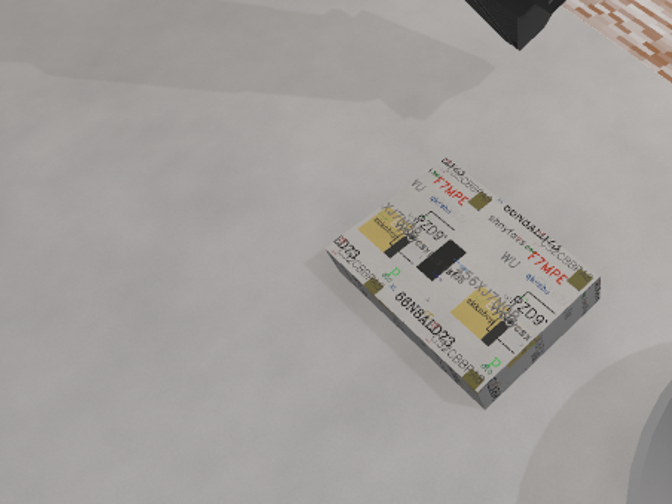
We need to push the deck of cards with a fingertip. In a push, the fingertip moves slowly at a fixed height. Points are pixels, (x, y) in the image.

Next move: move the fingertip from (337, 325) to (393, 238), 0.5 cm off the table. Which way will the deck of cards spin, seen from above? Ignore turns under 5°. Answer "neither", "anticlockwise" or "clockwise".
clockwise
